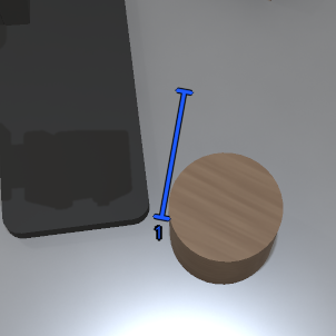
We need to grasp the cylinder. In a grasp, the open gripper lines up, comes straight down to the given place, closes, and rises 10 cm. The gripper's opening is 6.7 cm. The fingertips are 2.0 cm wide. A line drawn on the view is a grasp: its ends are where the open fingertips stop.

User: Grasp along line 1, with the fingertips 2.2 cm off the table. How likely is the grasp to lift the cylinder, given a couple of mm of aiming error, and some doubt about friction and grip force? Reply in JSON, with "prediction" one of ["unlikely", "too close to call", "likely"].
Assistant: {"prediction": "unlikely"}
